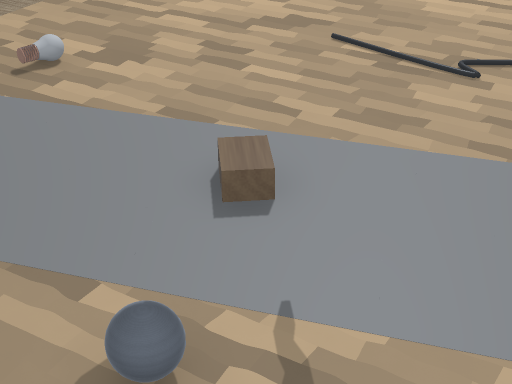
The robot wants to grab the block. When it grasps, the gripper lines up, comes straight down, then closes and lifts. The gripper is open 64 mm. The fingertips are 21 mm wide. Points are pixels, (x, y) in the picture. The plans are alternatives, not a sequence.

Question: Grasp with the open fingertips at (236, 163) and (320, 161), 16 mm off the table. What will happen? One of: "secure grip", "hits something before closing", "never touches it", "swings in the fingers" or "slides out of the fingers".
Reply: hits something before closing

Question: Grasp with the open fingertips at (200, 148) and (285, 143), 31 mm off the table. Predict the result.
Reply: The fingers miss it, and close on air.

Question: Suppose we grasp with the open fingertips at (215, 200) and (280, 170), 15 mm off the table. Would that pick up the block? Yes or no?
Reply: No
